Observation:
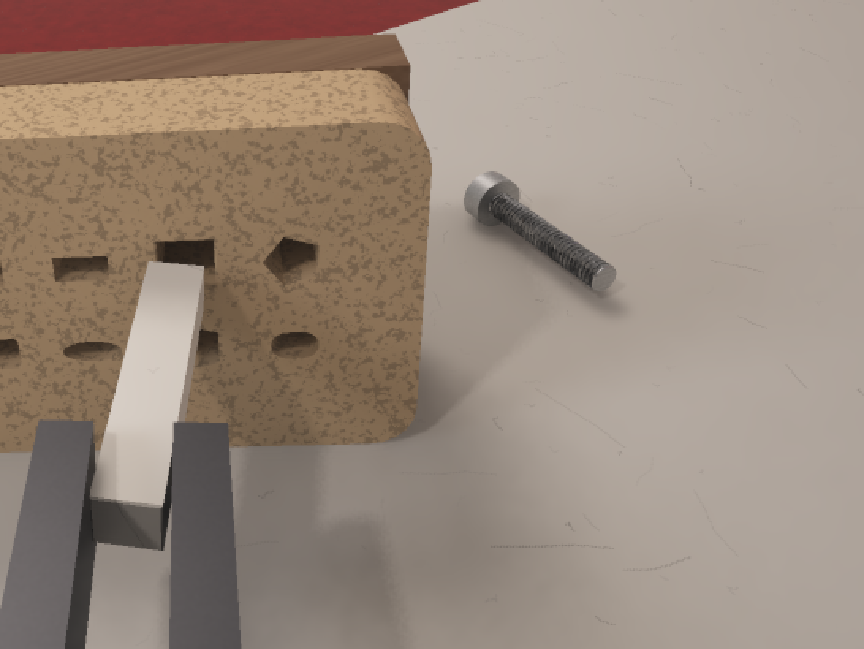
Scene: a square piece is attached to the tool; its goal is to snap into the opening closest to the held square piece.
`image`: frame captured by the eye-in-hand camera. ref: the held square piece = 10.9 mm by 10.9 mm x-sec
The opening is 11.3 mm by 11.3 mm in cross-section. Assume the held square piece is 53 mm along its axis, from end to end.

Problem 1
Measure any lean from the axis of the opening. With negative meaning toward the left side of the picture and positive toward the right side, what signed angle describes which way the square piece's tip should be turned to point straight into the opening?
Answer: -5.7°

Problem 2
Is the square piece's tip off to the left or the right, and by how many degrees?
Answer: The right, 5.7°

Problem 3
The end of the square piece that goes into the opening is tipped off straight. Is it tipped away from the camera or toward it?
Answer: toward

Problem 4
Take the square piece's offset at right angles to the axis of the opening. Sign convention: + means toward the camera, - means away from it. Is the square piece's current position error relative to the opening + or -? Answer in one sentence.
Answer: The error is -.

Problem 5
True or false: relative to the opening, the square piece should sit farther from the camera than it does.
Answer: False

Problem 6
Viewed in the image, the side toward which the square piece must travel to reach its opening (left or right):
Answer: Right

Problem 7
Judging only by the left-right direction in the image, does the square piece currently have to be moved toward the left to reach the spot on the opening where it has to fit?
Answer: No

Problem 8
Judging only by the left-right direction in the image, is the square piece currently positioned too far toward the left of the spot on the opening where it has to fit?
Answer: Yes

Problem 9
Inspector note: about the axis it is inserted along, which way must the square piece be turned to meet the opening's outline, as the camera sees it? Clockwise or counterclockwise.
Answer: counterclockwise

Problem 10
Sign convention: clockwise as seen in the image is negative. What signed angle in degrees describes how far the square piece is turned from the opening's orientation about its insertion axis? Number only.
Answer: -4.5
